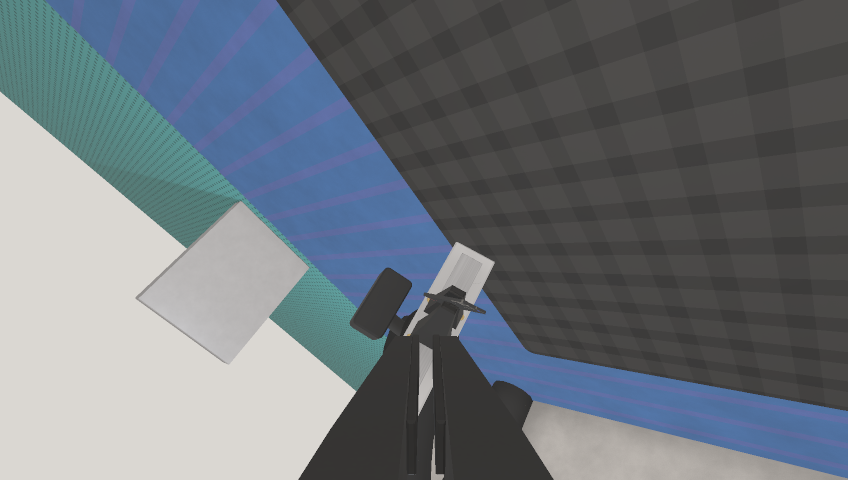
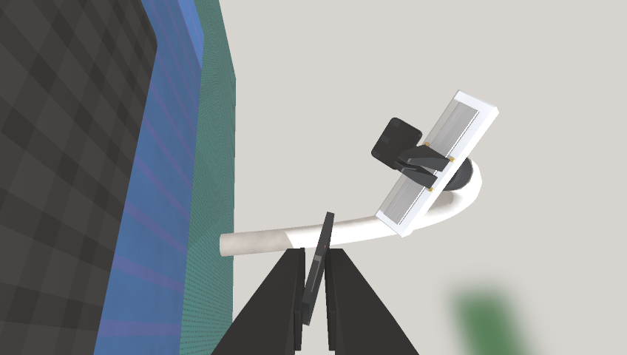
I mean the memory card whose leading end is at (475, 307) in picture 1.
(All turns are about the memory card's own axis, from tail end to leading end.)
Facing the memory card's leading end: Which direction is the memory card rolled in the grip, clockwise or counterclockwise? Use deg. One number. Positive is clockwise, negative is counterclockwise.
-16

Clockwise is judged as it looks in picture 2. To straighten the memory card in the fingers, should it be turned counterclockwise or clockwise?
Counterclockwise

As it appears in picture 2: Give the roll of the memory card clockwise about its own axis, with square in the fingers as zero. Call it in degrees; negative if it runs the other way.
16
